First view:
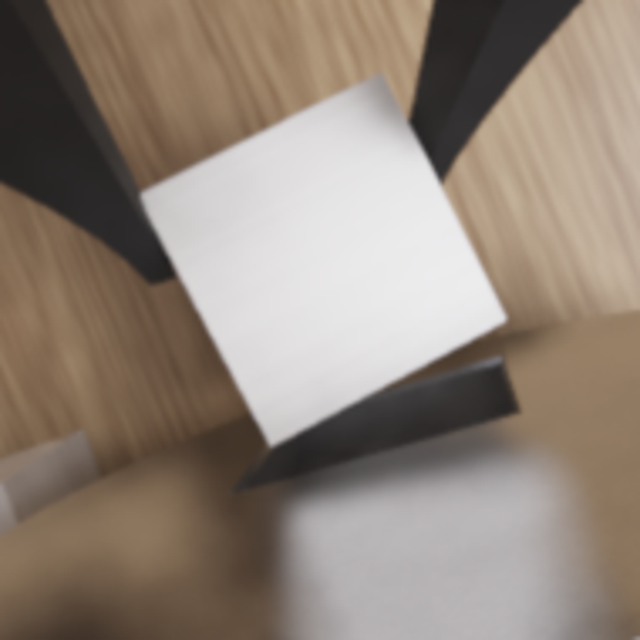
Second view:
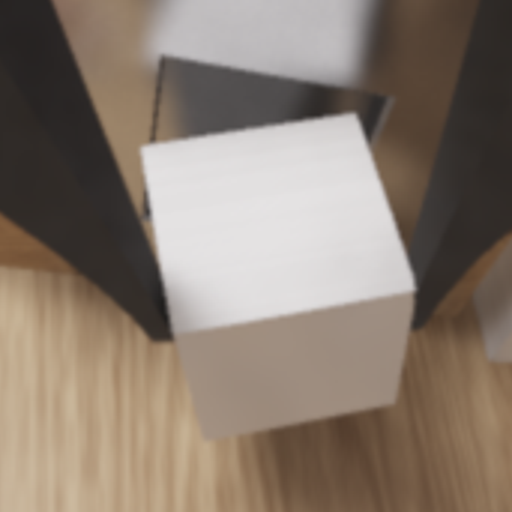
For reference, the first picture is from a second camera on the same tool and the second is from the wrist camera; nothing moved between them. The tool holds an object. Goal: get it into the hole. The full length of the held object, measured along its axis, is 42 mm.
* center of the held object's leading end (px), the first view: (369, 368)
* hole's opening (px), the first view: (382, 417)
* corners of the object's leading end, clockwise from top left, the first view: (261, 406), (443, 309), (505, 319), (271, 445)
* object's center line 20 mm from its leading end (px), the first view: (316, 265)
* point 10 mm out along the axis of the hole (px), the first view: (364, 361)
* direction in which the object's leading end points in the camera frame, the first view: [0.46, 0.89, 0.08]
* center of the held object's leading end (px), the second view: (256, 204)
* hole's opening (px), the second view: (258, 163)
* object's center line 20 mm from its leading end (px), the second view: (275, 280)
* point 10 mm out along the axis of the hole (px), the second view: (260, 199)
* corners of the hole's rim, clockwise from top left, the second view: (165, 59), (389, 100), (329, 242), (145, 218)
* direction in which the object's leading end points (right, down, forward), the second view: [-0.23, -0.86, 0.46]
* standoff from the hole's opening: 8 mm
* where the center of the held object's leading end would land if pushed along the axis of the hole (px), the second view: (255, 175)
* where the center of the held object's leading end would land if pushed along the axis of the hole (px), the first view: (383, 412)
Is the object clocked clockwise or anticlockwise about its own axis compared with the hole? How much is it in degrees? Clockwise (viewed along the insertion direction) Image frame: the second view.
anticlockwise, 14.9 degrees
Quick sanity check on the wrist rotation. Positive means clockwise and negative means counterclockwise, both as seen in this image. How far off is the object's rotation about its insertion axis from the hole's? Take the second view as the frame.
-14.9°
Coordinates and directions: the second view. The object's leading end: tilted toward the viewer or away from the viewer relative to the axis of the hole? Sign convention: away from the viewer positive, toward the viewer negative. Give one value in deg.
-0.4
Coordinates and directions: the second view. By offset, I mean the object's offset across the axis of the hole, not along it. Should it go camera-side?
Yes.
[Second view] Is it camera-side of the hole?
No.
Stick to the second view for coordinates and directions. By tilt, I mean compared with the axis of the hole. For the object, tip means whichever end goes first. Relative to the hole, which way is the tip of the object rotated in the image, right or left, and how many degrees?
Left, 9.3 degrees
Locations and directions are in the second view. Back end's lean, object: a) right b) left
a
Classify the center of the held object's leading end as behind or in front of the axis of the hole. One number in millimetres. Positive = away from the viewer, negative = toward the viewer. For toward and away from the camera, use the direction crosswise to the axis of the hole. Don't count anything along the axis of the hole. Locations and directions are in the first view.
+3
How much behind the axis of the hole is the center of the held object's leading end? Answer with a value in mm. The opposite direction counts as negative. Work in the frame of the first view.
+3
